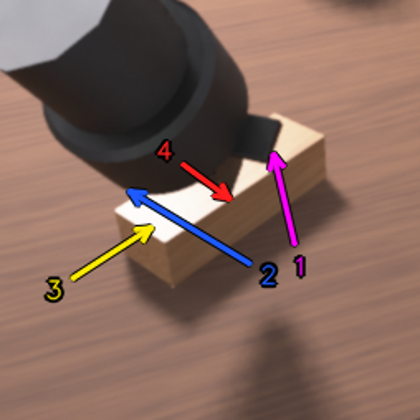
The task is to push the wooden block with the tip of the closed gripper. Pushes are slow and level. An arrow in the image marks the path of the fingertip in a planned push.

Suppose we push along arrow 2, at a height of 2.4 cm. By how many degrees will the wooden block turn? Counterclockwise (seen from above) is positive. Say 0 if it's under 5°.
-41
